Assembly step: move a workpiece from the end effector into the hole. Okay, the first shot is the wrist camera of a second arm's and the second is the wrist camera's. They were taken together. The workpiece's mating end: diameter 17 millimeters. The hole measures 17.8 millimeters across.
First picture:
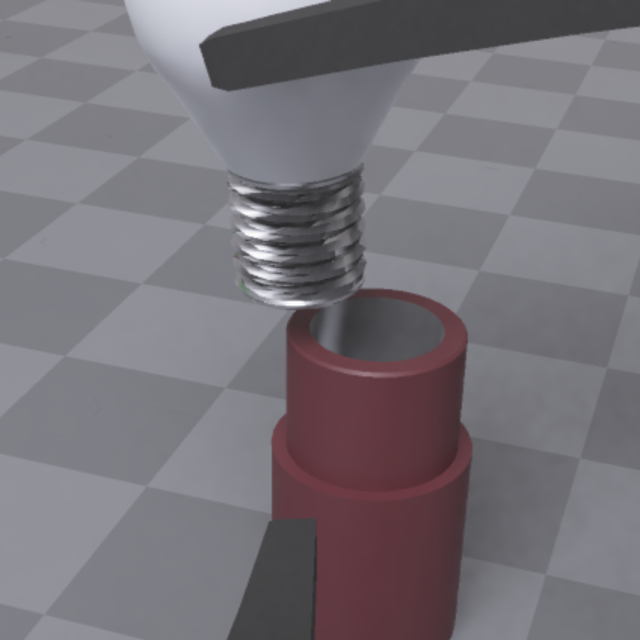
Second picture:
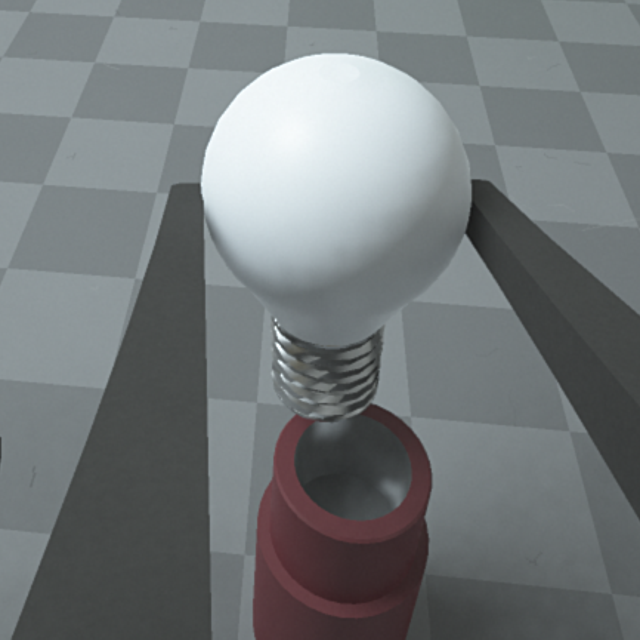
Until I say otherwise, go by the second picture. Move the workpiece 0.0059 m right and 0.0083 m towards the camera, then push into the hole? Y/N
No. Tilt the workpiece's back end 3° right and 2° towards the camera, pivoting on its leading end. Then make that move, and slide it straight in.
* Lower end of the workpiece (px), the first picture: (301, 280)
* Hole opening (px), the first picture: (377, 328)
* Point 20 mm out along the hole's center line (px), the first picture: (384, 185)
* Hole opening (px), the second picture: (352, 463)
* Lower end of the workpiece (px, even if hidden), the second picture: (324, 380)
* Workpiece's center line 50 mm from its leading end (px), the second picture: (337, 109)
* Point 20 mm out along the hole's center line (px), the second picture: (365, 380)
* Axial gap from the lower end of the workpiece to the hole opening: 0.0075 m
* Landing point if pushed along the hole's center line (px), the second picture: (321, 410)
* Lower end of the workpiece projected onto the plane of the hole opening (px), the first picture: (300, 332)
